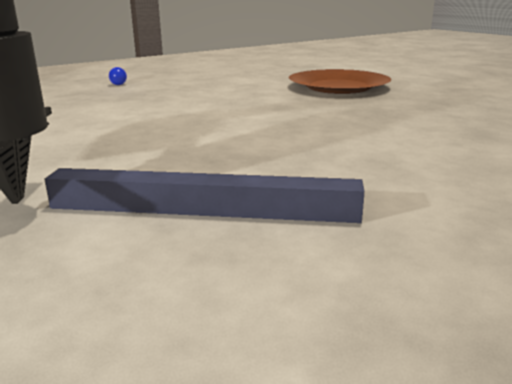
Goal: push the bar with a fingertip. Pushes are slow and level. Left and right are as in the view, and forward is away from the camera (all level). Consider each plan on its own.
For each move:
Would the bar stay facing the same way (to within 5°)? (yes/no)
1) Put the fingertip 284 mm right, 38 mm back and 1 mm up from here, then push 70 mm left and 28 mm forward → yes
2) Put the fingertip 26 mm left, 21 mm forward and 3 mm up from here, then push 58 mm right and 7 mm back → yes
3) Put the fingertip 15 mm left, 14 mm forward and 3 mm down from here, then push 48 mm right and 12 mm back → yes
